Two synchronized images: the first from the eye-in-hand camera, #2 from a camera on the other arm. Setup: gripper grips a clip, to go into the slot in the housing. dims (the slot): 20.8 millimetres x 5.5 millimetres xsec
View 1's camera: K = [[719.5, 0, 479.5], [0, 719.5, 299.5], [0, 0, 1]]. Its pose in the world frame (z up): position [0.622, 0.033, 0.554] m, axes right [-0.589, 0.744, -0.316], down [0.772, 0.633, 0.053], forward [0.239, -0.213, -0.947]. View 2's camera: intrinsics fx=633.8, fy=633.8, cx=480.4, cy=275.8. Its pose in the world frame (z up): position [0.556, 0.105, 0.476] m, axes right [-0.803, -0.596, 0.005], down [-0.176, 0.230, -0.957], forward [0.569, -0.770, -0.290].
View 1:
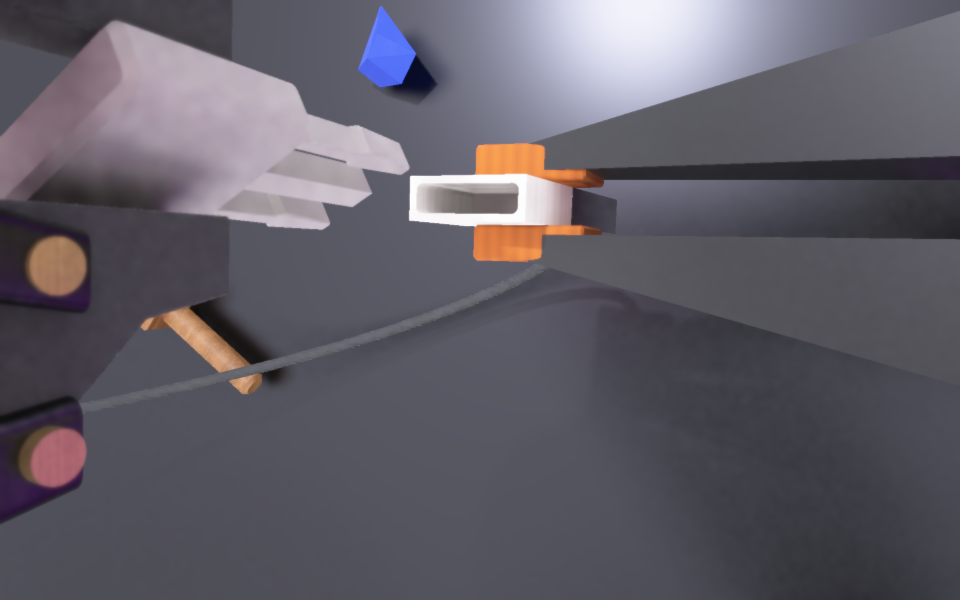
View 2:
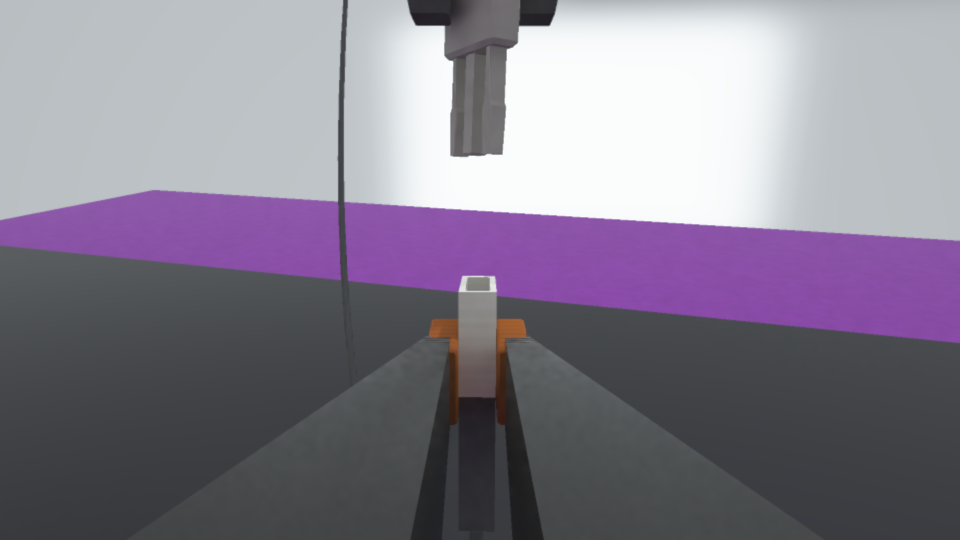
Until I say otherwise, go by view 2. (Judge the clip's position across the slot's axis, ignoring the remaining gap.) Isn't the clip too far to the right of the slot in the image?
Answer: No
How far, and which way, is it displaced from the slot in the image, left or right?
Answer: 0.8 mm left
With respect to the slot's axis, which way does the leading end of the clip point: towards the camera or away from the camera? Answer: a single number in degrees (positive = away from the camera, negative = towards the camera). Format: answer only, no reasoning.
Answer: -1
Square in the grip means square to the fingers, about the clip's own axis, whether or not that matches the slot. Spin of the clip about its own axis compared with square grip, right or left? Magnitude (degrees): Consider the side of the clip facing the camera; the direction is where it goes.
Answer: Right, 30 degrees
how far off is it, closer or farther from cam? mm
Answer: farther, 1.8 mm
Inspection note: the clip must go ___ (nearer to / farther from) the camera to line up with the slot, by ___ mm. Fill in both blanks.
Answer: Nearer to, 1.8 mm
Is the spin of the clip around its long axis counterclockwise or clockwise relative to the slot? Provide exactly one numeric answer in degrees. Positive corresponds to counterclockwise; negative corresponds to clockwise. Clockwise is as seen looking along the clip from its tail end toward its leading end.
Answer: 30
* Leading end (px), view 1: [358, 187]
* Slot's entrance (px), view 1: [465, 198]
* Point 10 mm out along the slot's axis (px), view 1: [437, 193]
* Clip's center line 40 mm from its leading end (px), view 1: [99, 134]
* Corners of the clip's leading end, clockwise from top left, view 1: [311, 204], [398, 141], [410, 168], [321, 230]
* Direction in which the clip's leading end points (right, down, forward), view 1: [0.47, -0.01, 0.88]
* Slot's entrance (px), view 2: [478, 283]
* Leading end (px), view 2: [475, 155]
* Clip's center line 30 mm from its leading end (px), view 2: [480, 19]
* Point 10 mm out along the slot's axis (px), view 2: [478, 240]
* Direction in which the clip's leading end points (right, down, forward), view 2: [-0.04, 0.99, 0.13]
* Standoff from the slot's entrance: 29.4 mm
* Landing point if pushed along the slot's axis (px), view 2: [474, 282]
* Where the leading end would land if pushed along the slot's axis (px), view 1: [456, 202]
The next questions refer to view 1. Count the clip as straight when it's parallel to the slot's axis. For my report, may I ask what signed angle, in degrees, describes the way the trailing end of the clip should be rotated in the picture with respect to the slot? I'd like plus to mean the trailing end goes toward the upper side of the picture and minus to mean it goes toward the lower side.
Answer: -2°
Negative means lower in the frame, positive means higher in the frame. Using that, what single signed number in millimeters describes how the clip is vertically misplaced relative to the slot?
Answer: -1.1 mm
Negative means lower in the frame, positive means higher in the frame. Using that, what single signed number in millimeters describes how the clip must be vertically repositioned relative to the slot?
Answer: +1.1 mm
